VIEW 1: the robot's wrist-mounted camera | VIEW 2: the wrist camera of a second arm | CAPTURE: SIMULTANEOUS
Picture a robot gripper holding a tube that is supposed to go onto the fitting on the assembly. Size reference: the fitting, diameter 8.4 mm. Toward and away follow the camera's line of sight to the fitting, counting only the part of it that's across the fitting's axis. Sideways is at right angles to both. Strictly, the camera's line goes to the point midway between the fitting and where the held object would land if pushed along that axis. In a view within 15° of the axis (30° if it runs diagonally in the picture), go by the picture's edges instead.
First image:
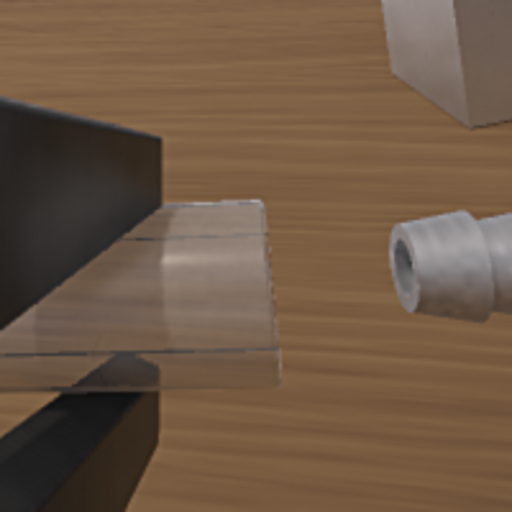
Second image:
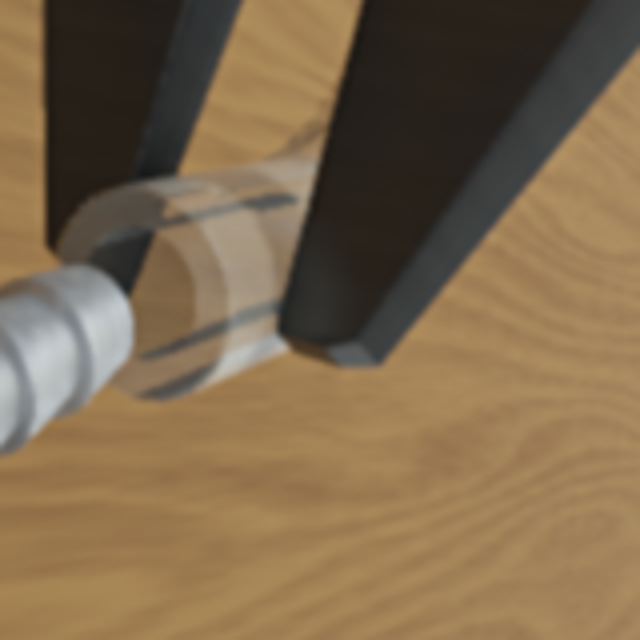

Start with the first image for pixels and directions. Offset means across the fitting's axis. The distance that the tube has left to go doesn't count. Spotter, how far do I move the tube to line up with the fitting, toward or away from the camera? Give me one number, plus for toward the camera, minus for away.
+3.7 mm
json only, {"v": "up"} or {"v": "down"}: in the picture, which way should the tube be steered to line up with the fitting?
{"v": "up"}
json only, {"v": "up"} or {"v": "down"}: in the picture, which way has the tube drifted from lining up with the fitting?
{"v": "down"}
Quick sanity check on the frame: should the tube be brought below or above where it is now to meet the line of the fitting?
Above
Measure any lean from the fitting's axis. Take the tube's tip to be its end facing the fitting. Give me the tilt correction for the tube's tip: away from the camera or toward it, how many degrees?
Away from the camera, 14.0°
